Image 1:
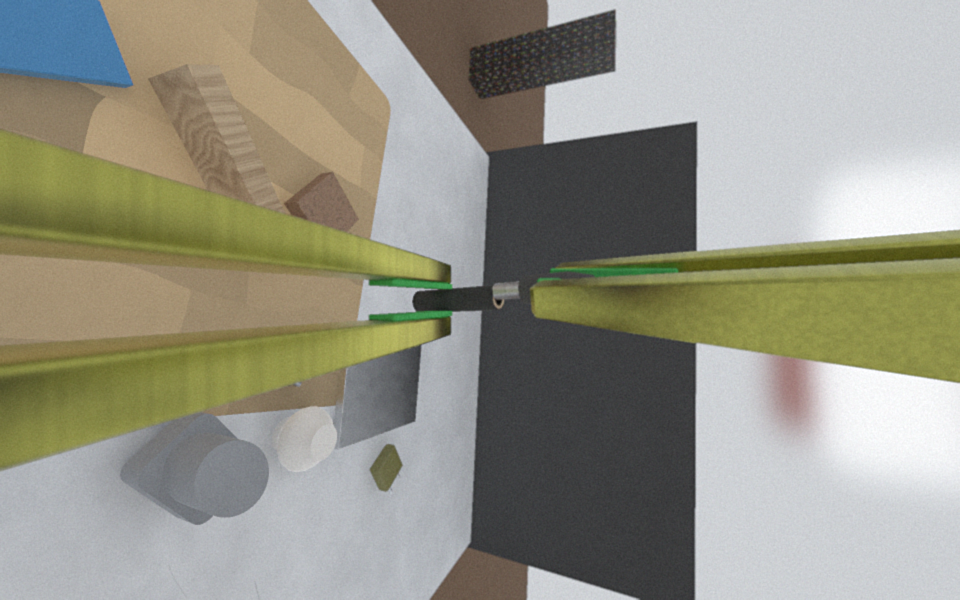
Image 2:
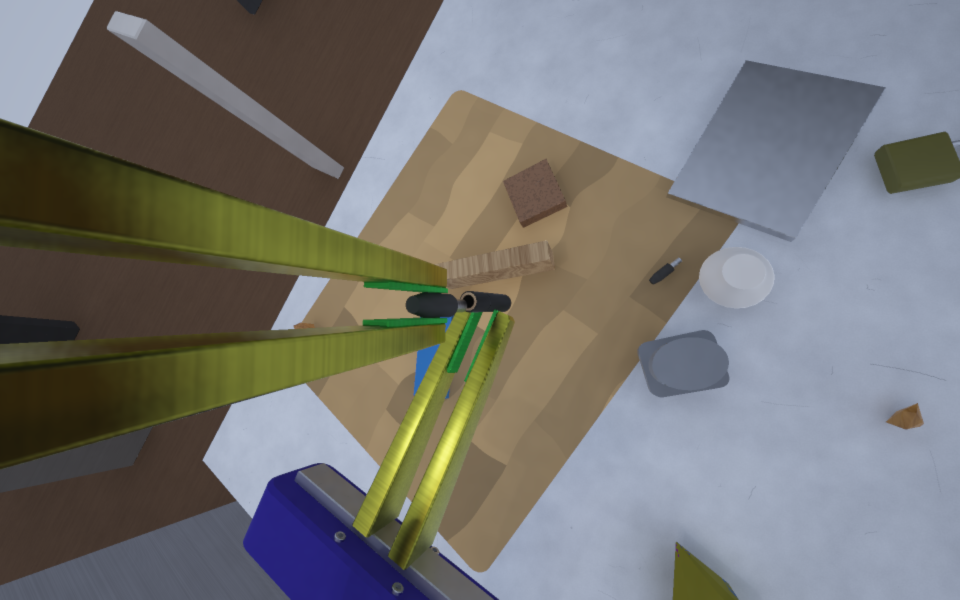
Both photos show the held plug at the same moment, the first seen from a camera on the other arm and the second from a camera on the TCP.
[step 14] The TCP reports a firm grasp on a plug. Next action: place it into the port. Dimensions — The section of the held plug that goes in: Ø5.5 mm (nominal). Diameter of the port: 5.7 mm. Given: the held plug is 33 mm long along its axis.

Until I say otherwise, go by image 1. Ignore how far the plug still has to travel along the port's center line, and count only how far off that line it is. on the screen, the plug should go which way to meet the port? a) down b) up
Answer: a
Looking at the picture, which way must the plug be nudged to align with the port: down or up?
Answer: Down
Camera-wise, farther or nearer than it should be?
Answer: Nearer
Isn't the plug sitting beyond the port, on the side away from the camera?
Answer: No
